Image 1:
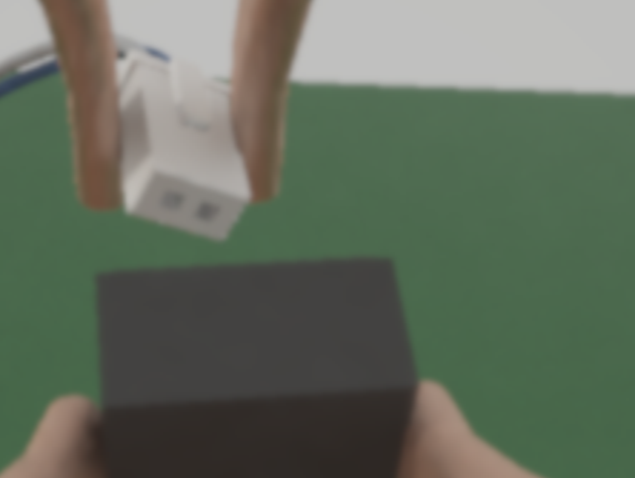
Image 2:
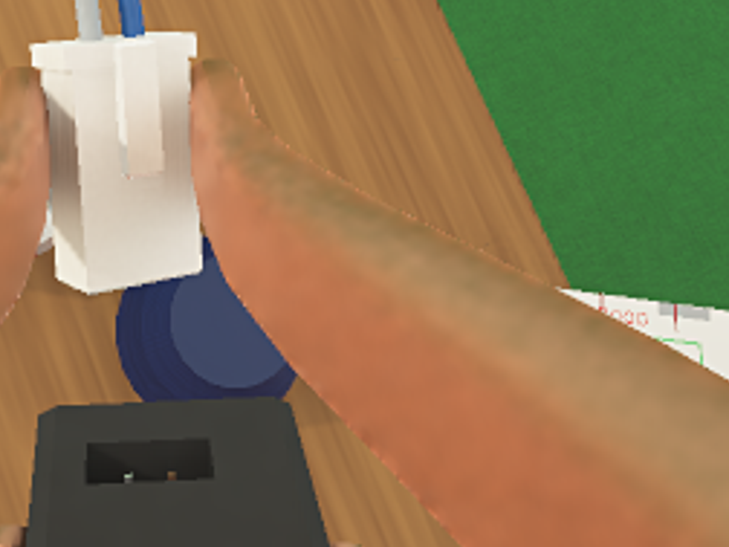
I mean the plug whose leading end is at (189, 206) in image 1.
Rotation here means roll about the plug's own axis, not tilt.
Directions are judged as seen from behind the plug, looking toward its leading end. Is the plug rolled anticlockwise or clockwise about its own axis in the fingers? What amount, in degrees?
Anticlockwise, 26 degrees
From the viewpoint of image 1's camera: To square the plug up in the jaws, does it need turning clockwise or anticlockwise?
Anticlockwise
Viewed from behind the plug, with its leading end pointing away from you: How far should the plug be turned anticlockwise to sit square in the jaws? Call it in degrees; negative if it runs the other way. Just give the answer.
-26
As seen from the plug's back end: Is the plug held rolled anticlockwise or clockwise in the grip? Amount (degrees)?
Anticlockwise, 26 degrees
